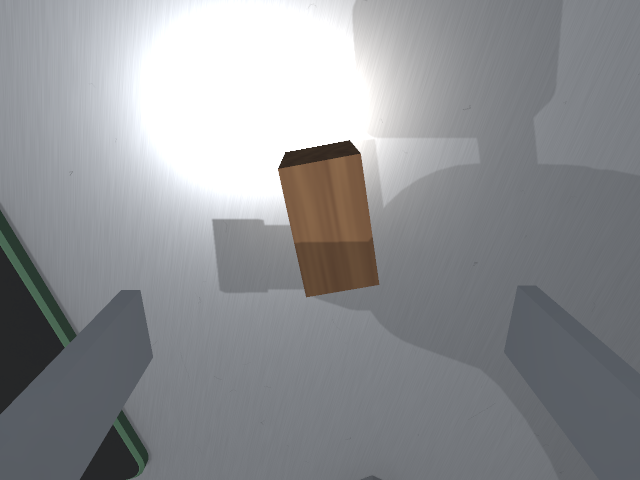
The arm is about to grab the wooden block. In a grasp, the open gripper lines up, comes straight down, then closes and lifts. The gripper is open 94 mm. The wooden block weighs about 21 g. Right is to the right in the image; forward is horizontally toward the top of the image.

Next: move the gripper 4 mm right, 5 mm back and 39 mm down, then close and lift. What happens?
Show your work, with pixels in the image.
Open fingertips: [205, 274] and [466, 271]
Their height above the table: 20 mm
Way in: clear.
The fingers overlap it by 14 mm from their tips.
Width at the pads: 25 mm
Once gripped, the pads press on it about 5° from head-on.
Weight: about 21 g
Center of mass: [329, 214], 18 mm horizontally from the middle of where it's gripped
The pads can hold that.
Answer: It's held firmly, and lifts cleanly.

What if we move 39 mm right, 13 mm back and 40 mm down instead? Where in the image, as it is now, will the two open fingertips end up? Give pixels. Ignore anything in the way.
[302, 291] and [555, 288]

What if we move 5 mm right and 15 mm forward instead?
[158, 270] and [541, 266]
